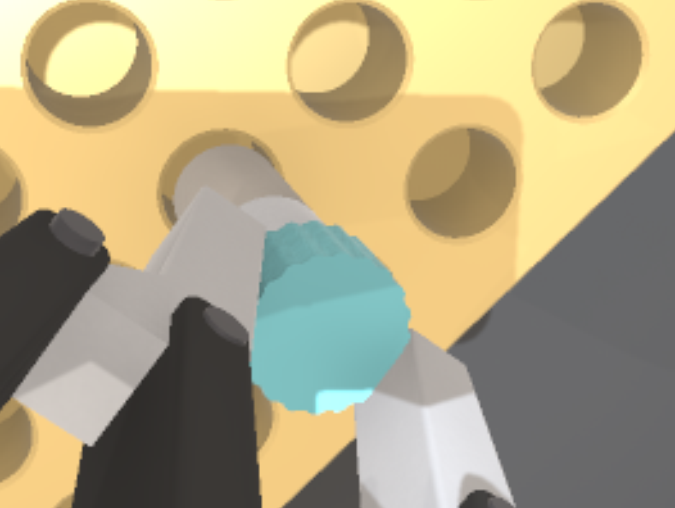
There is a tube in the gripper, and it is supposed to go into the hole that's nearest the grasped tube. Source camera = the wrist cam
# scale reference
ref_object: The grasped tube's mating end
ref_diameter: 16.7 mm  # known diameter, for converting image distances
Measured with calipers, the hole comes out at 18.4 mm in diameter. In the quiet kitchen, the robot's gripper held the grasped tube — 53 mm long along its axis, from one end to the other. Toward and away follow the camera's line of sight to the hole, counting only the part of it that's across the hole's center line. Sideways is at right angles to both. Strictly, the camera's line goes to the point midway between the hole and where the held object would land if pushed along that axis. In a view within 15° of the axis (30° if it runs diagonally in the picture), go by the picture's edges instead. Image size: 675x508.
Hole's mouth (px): [221, 192]
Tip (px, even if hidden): [225, 195]
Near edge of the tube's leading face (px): [202, 155]
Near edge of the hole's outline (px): [192, 143]
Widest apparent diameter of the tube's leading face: 97 px
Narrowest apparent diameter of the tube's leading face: 90 px
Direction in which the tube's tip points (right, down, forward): [-0.27, -0.38, 0.89]
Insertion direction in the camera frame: [-0.21, -0.34, 0.92]
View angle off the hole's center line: 18°
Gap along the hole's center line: 1.8 mm
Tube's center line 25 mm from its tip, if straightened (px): [255, 245]
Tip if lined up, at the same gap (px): [223, 195]
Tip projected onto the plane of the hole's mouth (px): [223, 192]

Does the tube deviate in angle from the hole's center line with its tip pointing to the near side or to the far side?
Near side

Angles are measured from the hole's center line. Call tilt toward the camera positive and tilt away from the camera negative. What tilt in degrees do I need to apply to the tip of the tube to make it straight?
-4°

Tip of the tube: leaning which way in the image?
Left

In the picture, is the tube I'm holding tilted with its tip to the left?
Yes
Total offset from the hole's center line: 0.3 mm
